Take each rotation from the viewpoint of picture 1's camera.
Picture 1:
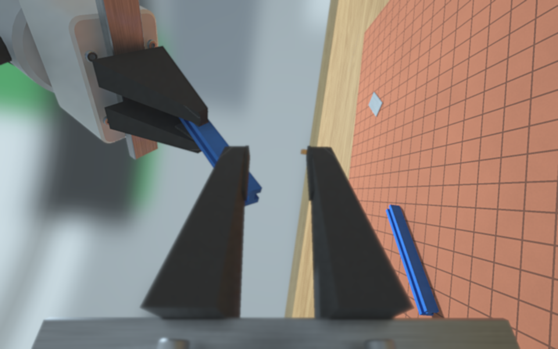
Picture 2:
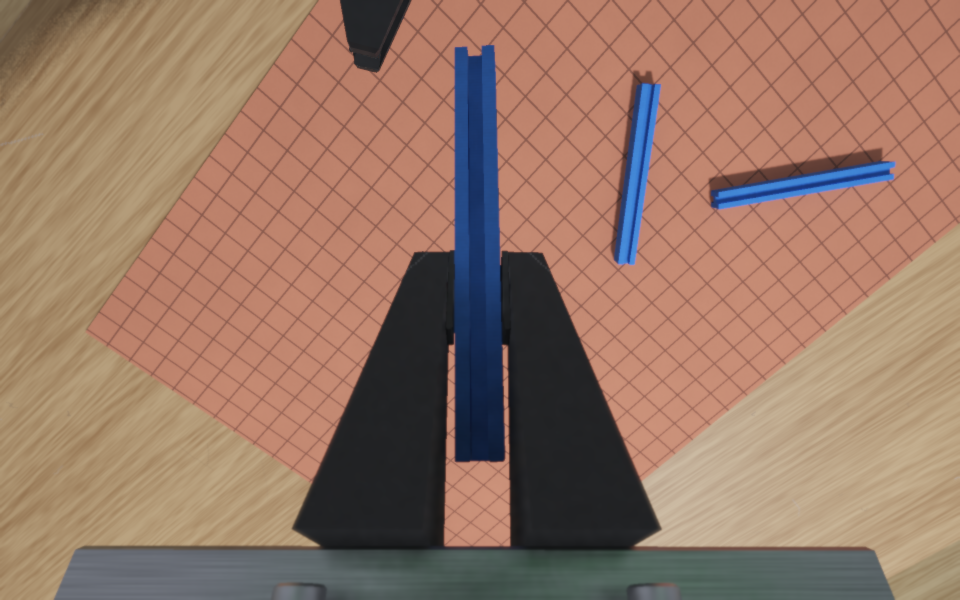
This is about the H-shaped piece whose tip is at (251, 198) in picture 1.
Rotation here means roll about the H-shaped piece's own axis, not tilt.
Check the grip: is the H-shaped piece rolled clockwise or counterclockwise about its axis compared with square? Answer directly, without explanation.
clockwise

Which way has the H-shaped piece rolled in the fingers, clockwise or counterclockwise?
clockwise
